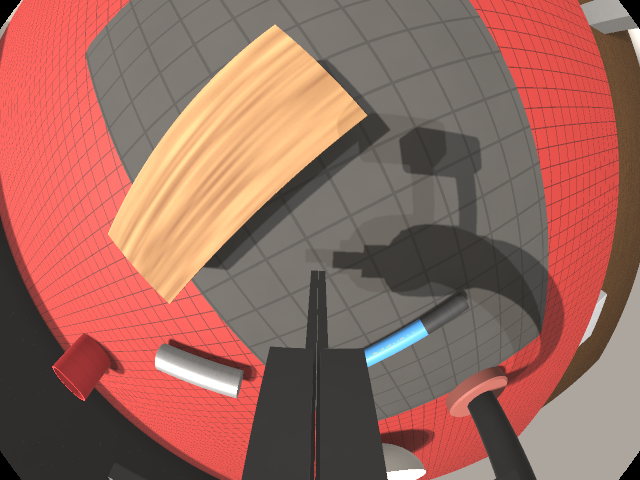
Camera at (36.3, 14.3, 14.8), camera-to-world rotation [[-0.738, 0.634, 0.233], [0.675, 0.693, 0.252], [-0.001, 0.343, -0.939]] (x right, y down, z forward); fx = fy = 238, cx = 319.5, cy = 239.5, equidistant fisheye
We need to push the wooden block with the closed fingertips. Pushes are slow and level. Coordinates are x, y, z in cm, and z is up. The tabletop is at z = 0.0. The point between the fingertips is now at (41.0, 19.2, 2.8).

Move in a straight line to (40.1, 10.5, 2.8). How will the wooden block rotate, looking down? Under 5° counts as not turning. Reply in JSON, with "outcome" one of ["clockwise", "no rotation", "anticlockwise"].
{"outcome": "anticlockwise"}

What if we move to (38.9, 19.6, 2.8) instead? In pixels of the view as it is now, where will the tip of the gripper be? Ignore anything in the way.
(351, 261)

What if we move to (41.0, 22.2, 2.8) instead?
(350, 309)

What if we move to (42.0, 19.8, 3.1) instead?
(313, 298)

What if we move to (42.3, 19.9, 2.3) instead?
(311, 295)
